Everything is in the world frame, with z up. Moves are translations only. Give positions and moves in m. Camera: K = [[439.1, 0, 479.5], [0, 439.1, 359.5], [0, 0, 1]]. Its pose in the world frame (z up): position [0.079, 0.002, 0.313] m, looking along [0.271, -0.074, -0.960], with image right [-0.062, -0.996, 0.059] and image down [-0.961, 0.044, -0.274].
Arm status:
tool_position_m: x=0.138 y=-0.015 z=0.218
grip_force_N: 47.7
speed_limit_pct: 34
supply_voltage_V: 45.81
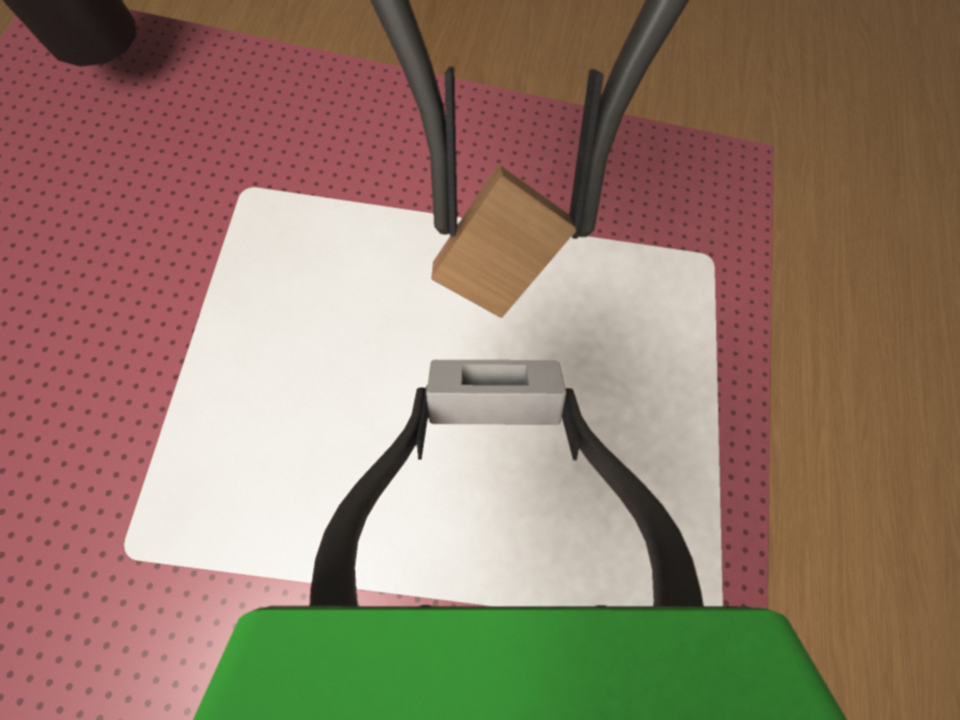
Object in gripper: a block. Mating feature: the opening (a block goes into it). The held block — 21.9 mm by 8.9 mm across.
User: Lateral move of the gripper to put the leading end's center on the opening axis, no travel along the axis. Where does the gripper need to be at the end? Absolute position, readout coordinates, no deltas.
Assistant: x=0.158 y=-0.027 z=0.204
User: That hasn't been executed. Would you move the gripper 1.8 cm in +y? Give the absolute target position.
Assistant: x=0.138 y=0.003 z=0.218
